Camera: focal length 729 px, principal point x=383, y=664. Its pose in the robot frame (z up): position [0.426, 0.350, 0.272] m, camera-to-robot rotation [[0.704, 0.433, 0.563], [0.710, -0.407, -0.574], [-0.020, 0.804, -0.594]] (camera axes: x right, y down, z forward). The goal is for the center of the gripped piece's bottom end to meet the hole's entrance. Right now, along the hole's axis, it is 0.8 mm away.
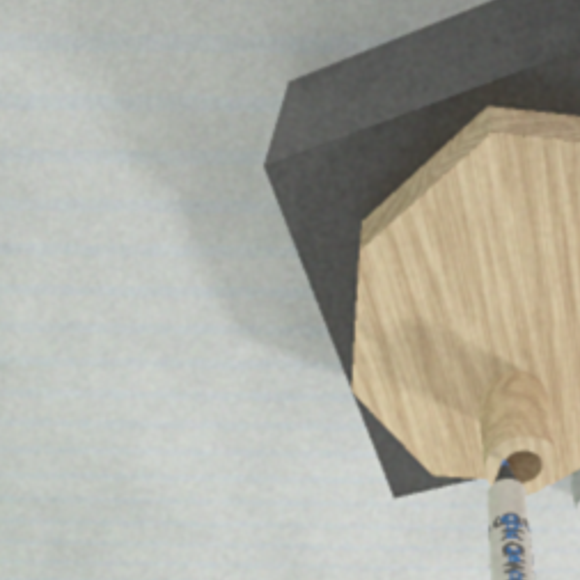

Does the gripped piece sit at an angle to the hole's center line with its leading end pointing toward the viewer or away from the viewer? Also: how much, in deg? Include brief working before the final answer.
If it were straight, the gripped piece would be seen about 39° from end-on
It's seen about 34° from end-on
Its tail end leans 39 - 34 = 5° toward the viewer, so its leading end points away from the viewer
Answer: 5° away
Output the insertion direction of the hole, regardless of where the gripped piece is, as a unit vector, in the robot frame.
[0.00, 0.00, -1.00]
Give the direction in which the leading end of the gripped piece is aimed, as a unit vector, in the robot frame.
[0.09, -0.02, -1.00]
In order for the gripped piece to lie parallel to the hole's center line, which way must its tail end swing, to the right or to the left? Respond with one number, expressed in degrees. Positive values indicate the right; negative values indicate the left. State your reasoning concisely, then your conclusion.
Leading end at x=503, y=460
30 mm back along its center line: x=509, y=532
If it were straight, that would be at x=513, y=539
The difference has a component of 3.2 px to the left
At about 4.23 px/mm, that's 3.2 / 4.23 = 0.8 mm
Its tail end leans asin(0.8 / 30) = 2° that way, so its leading end points to the right
Answer: +2
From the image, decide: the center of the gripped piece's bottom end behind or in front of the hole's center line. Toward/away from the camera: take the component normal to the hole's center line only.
In front
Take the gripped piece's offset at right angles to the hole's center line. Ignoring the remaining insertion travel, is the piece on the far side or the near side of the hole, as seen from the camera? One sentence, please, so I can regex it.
It is on the near side.
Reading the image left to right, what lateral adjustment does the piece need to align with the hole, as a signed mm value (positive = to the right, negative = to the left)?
+4.4 mm
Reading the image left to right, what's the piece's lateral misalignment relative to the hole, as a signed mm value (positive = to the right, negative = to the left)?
-4.4 mm
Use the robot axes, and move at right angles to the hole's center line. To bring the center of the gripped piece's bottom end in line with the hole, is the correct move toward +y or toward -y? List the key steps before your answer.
Move to the right ≈ 4.4 mm, along [0.51, 0.86, 0.00]
Move away from the viewer ≈ 4.0 mm, along [0.86, -0.51, 0.00]
y: 4.4 × 0.86 + 4.0 × -0.51 = 1.7 mm
Answer: +y
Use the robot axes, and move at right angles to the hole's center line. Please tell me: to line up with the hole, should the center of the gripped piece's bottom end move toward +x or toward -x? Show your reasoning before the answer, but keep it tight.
Move to the right ≈ 4.4 mm, along [0.51, 0.86, 0.00]
Move away from the viewer ≈ 4.0 mm, along [0.86, -0.51, 0.00]
x: 4.4 × 0.51 + 4.0 × 0.86 = 5.7 mm
Answer: +x
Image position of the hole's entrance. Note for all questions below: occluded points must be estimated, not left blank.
x=521, y=467
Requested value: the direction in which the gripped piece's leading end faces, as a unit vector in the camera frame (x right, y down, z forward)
[0.06, -0.75, 0.65]
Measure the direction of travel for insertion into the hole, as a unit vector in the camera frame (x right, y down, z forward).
[0.02, -0.80, 0.59]
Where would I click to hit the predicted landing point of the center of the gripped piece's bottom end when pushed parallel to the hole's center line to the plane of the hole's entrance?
x=503, y=458
